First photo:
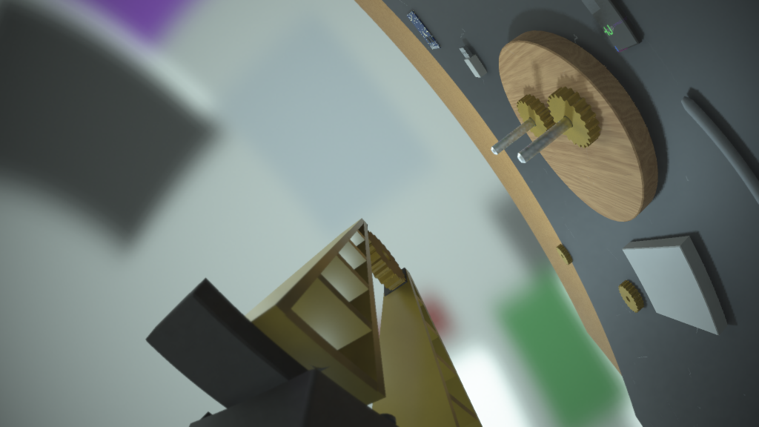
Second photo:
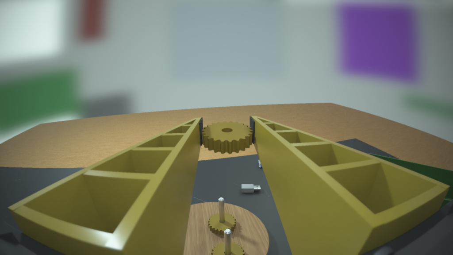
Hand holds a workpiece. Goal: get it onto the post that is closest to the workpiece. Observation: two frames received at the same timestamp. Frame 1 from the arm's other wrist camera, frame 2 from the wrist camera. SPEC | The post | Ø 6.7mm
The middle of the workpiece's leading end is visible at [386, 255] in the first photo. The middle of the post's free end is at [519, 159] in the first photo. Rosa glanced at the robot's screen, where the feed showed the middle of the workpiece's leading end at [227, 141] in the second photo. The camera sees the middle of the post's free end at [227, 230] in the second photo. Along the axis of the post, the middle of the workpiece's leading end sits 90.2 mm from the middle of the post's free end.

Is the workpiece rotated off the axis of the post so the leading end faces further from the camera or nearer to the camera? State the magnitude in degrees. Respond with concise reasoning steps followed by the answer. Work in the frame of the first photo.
If it were straight, the workpiece would be seen about 105° from end-on
It's seen about 100° from end-on
Its back end leans 105 - 100 = 5° nearer to the camera, so its leading end points further from the camera
Final answer: 5 degrees further
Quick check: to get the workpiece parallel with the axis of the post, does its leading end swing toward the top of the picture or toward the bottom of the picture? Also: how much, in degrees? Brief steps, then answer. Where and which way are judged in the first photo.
Leading end at [386, 255]
10 mm back along its center line: [372, 266]
If it were straight, that would be at [372, 265]
The difference has a component of 0.7 px toward the bottom of the picture
At about 1.77 px/mm, that's 0.7 / 1.77 = 0.4 mm
Its back end leans asin(0.4 / 10) = 2° that way, so its leading end points toward the top of the picture
Final answer: 2 degrees down
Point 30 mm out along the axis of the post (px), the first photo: [476, 192]
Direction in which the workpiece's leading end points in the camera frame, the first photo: [0.78, -0.61, -0.11]
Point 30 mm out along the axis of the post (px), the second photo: [227, 207]
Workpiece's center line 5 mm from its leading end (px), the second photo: [227, 135]
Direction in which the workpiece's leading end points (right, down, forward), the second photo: [0.01, 0.93, 0.38]
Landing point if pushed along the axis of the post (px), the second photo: [228, 230]
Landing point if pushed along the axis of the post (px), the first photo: [519, 158]
